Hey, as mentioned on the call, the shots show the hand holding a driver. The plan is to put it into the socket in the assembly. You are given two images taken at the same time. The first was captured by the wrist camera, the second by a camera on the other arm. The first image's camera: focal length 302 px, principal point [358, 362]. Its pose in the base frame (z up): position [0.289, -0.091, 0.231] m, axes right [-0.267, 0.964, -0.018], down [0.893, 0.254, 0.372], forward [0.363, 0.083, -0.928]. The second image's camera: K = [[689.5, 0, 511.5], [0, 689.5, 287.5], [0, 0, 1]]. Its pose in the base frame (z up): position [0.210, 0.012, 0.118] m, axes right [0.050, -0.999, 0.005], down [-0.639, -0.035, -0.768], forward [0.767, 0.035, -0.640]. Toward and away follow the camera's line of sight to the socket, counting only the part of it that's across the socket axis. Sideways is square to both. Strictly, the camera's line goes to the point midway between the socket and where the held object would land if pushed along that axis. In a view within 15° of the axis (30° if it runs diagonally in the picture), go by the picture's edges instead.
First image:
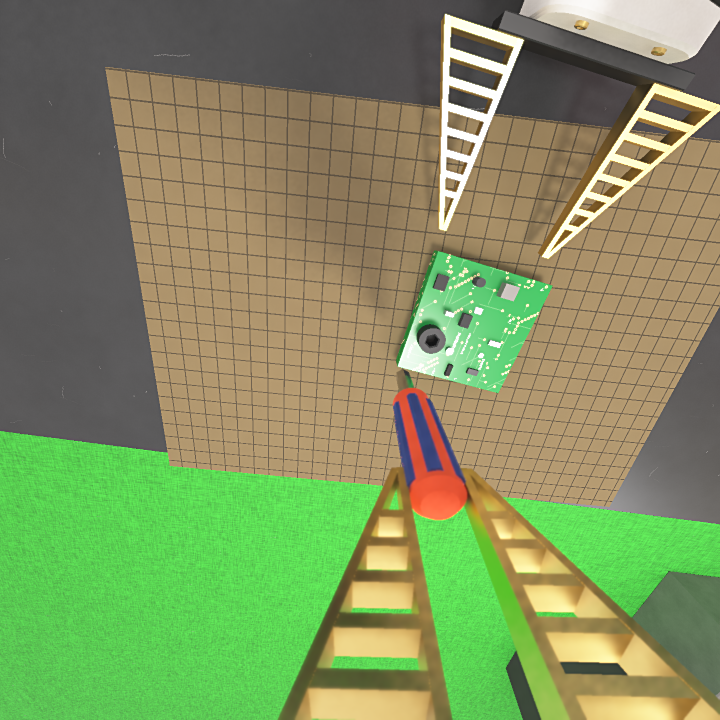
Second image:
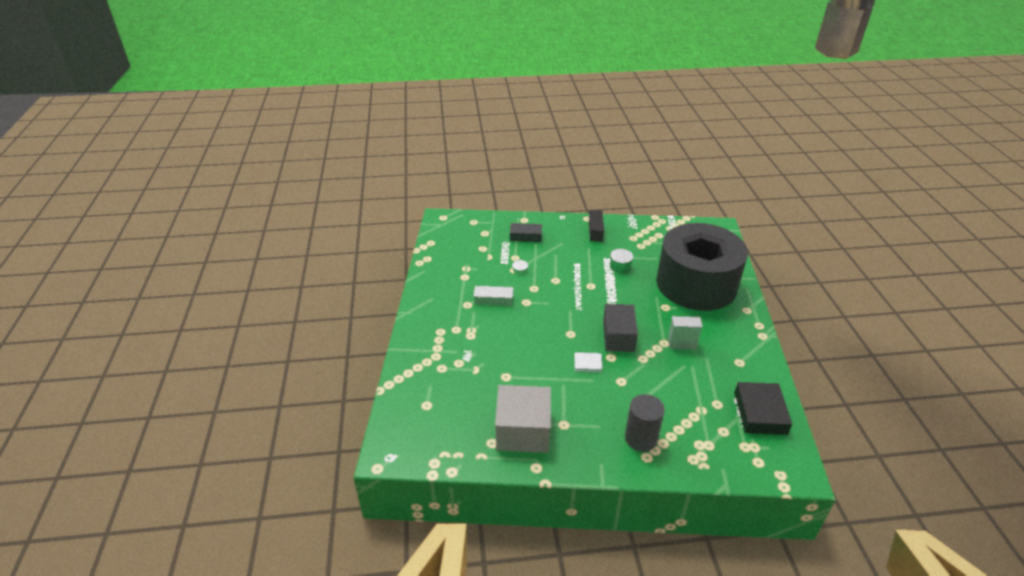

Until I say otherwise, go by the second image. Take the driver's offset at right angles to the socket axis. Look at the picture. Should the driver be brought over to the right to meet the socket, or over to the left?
left

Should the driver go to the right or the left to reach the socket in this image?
The left

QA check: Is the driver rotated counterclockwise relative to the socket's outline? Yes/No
Yes

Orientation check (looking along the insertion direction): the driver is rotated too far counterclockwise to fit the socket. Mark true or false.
True

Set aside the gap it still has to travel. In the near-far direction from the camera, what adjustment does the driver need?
Move it nearer the camera.

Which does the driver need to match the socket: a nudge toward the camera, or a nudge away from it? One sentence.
It needs a nudge toward the camera.
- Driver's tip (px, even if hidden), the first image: [402, 375]
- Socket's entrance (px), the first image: [432, 341]
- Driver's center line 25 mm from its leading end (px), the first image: [408, 394]
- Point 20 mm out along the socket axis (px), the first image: [438, 350]
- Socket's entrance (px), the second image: [705, 246]
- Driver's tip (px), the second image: [835, 52]
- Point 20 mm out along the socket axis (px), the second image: [722, 169]
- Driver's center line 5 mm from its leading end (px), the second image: [843, 28]
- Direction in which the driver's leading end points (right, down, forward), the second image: [0.00, 0.77, 0.64]
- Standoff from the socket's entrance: 40 mm
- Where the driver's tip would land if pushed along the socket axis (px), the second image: [786, 212]
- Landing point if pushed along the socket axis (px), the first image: [396, 352]
